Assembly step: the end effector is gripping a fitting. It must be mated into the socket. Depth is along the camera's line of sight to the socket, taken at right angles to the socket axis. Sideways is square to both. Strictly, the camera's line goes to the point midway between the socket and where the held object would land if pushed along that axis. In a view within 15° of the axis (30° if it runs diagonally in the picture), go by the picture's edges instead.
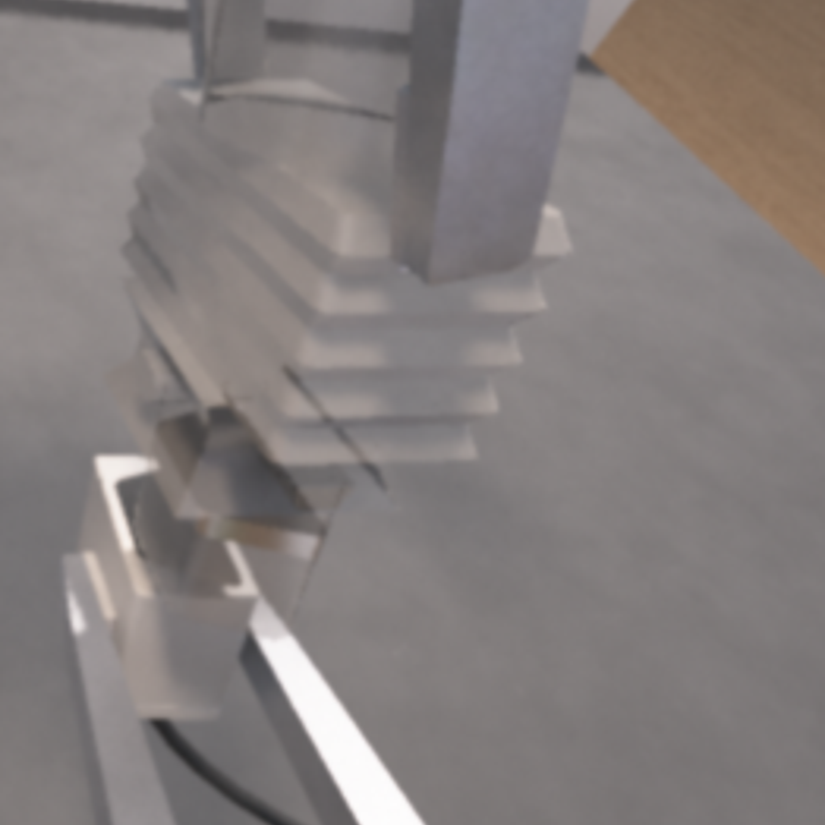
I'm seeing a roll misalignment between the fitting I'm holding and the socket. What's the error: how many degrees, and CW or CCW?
5° CCW

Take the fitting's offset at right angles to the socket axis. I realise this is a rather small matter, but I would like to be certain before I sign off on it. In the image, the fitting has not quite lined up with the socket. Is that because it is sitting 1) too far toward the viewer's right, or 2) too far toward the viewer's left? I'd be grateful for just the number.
1

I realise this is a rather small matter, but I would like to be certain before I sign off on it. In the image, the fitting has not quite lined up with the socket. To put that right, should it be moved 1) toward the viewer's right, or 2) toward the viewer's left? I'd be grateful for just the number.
2

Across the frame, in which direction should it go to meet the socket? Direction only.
left

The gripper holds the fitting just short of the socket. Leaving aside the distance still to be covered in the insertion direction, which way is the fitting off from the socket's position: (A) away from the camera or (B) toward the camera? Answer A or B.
B
